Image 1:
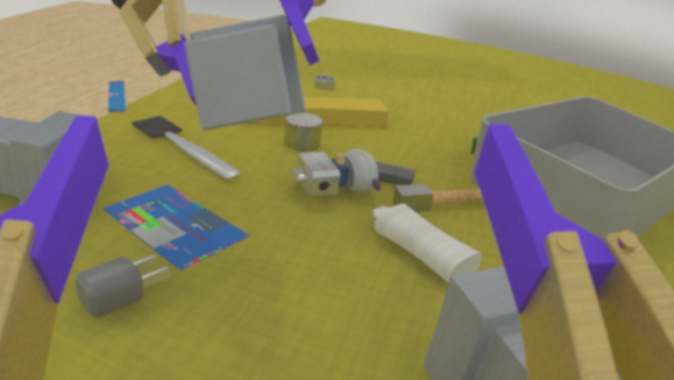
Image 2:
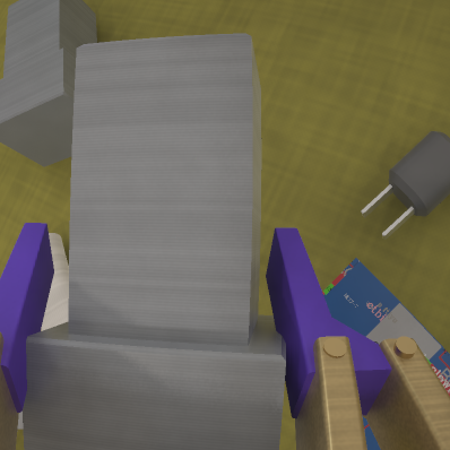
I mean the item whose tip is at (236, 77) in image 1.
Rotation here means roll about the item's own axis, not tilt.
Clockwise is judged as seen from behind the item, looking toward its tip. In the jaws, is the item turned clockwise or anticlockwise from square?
anticlockwise
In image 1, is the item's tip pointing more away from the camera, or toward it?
toward
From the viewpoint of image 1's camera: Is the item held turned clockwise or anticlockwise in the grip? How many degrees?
13° clockwise
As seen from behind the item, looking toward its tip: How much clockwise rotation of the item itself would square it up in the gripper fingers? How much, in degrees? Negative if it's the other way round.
13
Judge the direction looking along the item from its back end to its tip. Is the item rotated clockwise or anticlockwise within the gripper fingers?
anticlockwise
